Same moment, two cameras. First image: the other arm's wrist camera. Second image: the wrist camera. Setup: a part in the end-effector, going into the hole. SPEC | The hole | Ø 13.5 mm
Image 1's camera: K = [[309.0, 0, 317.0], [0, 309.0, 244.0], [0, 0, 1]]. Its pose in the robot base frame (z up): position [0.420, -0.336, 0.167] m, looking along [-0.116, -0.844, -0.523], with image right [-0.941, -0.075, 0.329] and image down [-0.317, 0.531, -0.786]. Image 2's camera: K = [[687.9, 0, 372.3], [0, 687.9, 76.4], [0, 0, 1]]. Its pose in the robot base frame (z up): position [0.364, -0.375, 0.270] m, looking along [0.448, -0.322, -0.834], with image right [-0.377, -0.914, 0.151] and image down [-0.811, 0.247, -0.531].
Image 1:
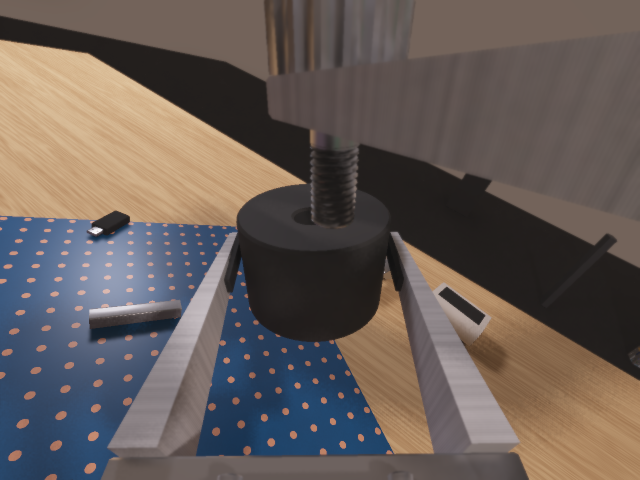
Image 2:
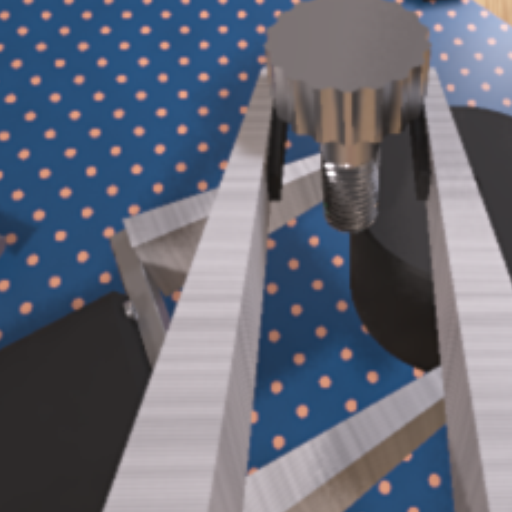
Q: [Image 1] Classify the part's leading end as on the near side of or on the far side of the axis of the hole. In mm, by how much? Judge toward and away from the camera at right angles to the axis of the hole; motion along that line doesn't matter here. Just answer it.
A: Near side, 31.7 mm
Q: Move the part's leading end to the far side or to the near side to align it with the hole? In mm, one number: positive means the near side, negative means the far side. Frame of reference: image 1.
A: -31.7
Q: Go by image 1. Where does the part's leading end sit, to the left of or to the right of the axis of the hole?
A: Right
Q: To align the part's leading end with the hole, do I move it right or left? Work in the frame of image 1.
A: Left
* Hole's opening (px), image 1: (311, 215)
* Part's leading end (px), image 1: (332, 219)
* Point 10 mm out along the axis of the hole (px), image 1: (310, 191)
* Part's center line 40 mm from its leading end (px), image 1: (337, 46)
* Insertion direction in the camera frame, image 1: [0.00, 0.85, 0.53]
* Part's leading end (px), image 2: (350, 212)
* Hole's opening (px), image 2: (450, 186)
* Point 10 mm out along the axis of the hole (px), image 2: (454, 159)
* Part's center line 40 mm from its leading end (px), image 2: (348, 69)
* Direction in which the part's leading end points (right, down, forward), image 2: [-0.01, 0.77, 0.64]
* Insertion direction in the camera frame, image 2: [-0.02, 0.77, 0.64]
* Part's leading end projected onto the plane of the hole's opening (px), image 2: (350, 254)
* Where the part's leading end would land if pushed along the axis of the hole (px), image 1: (331, 263)
